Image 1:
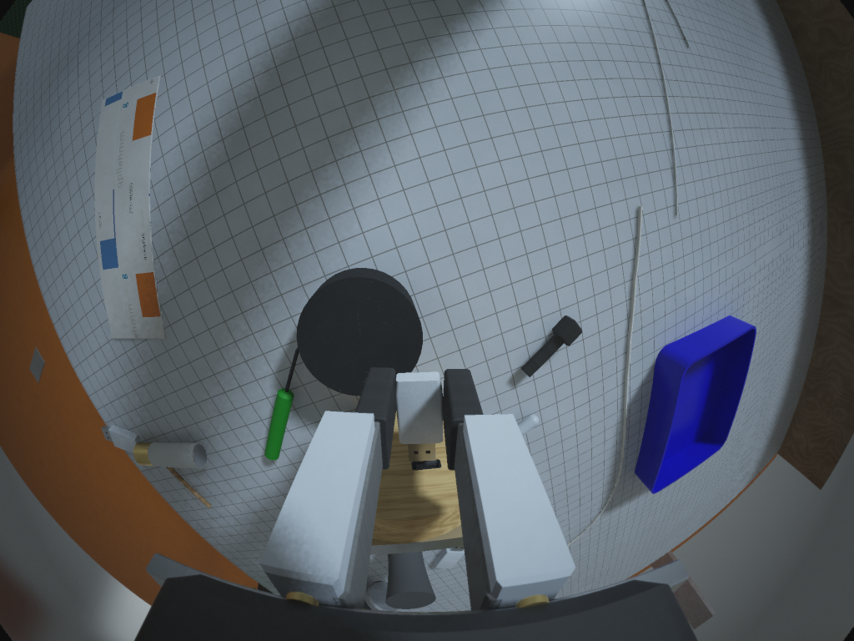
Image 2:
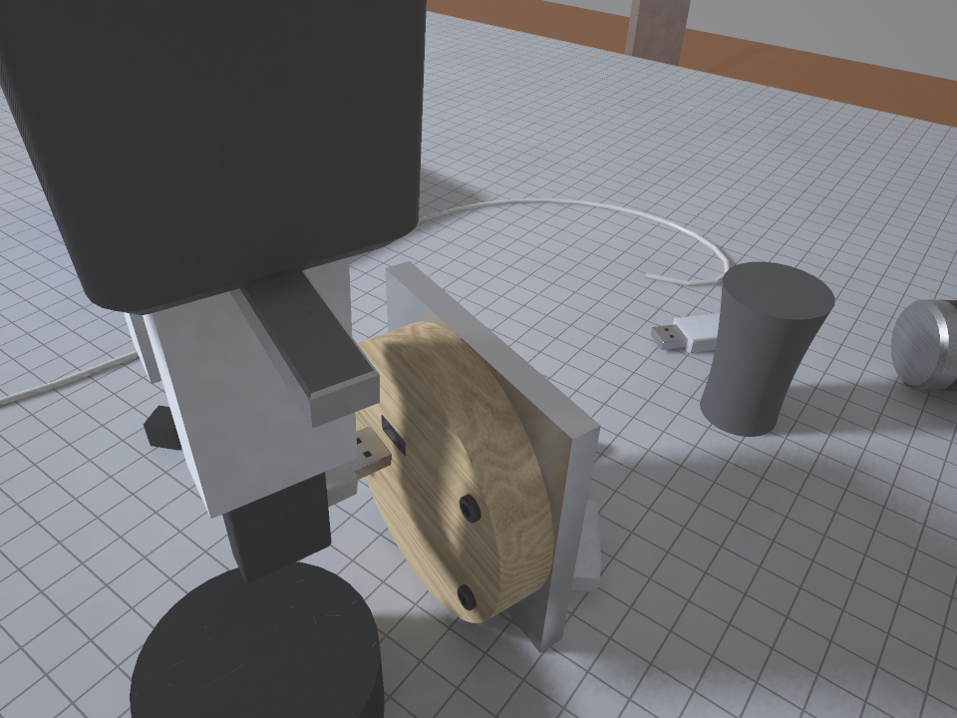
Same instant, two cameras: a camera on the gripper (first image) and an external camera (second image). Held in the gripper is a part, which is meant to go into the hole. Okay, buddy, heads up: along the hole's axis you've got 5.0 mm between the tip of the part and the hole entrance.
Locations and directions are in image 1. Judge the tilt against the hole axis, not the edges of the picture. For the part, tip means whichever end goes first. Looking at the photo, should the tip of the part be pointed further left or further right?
It should be pointed further left.
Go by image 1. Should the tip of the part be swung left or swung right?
It should be swung left.
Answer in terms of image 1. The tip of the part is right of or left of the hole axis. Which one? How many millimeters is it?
2 mm left
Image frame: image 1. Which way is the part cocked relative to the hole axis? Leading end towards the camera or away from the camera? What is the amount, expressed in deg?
1.5 deg away
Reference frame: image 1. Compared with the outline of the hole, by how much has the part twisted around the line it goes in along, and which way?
Clockwise, 7.0°.
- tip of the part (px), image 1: (422, 457)
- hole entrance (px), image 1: (426, 464)
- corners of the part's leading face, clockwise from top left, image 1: (409, 454), (435, 454), (435, 460), (409, 461)
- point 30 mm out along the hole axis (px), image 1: (426, 413)
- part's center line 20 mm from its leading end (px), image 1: (420, 424)
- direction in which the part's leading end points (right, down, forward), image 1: [0.03, 0.94, 0.35]
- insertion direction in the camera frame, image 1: [0.00, 0.95, 0.32]
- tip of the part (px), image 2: (380, 444)
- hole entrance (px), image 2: (393, 435)
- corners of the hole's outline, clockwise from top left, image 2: (382, 415), (404, 442), (404, 455), (383, 429)
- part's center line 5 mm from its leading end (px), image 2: (364, 452)
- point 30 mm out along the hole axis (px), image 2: (292, 478)
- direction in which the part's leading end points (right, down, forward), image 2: [0.80, -0.32, 0.50]
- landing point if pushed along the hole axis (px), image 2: (396, 438)
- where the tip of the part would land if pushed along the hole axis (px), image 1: (422, 465)
